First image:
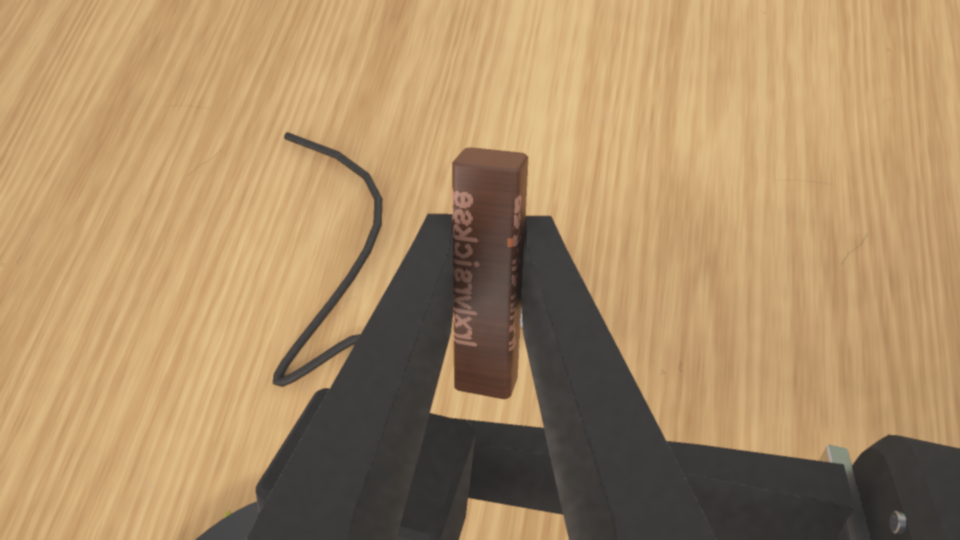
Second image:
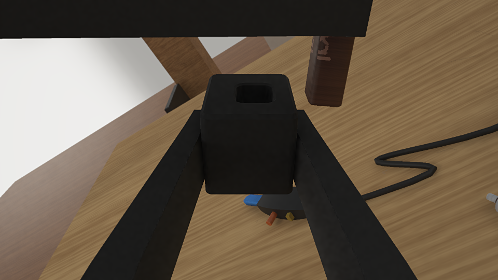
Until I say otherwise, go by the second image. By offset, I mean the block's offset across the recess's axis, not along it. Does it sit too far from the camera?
No.
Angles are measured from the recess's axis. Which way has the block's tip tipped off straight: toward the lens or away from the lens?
Toward the lens, by 6°.
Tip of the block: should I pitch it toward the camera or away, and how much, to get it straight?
Away, 6°
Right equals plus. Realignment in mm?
-25.1 mm
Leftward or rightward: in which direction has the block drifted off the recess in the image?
Rightward
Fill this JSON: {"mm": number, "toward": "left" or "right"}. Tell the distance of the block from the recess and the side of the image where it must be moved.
{"mm": 25.1, "toward": "left"}
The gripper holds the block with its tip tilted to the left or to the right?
The tip is tilted to the left.
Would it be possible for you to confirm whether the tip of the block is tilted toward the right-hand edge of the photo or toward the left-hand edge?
It is tilted toward the left-hand edge.
